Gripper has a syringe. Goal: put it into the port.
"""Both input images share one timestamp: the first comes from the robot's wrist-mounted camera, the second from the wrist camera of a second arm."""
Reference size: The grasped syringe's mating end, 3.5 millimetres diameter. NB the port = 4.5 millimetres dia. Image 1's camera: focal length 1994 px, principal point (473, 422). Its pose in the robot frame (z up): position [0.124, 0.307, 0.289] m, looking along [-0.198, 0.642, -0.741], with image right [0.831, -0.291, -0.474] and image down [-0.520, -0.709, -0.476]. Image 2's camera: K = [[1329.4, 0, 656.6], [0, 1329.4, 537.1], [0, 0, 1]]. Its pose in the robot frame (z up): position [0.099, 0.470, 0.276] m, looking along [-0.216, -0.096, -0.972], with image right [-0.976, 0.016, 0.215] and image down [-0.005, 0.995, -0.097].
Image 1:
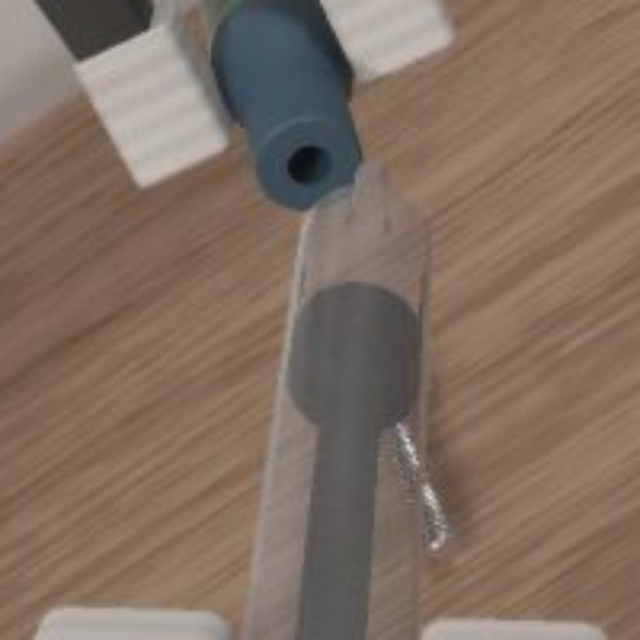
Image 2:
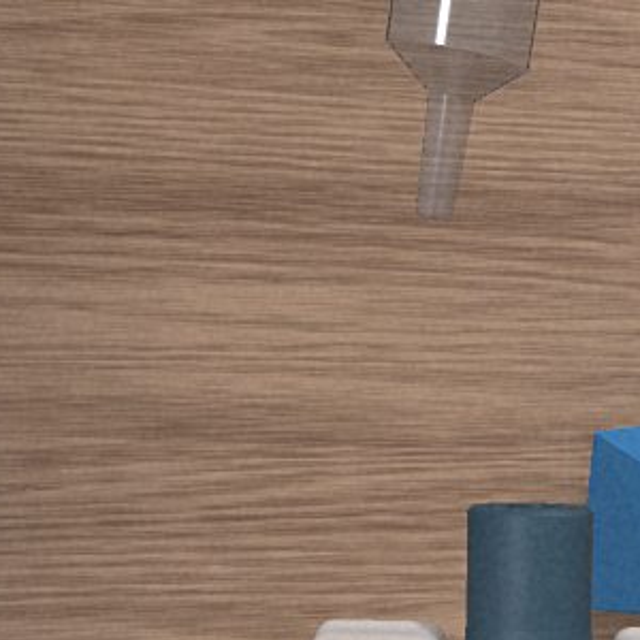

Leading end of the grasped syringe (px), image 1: (372, 175)
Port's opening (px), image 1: (309, 165)
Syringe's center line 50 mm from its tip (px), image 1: (340, 526)
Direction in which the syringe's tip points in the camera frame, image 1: [0.00, -0.56, 0.83]
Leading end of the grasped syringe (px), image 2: (433, 217)
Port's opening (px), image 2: (531, 506)
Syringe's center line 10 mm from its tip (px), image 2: (453, 83)
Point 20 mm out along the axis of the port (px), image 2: (535, 271)
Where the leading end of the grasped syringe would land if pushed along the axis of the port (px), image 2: (430, 513)
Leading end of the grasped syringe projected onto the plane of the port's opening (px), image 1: (335, 54)
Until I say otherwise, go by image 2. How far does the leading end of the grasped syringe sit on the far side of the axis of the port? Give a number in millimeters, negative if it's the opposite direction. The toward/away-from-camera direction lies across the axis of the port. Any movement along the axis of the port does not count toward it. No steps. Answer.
-9.3
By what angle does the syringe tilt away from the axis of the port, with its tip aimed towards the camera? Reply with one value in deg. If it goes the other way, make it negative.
-9
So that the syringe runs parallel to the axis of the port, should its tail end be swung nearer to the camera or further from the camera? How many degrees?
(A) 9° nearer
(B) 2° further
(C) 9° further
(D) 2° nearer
C
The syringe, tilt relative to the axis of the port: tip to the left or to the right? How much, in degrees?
Left, 8°
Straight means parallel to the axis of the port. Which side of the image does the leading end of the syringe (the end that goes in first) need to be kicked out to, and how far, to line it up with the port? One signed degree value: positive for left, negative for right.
-8°
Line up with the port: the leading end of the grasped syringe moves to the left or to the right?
Right
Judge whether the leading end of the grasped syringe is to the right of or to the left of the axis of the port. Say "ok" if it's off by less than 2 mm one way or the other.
Left
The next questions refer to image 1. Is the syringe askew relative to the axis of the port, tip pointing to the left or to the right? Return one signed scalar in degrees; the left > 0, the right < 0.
-10
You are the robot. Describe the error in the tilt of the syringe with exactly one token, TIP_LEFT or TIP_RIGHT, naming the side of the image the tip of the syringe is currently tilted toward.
TIP_RIGHT
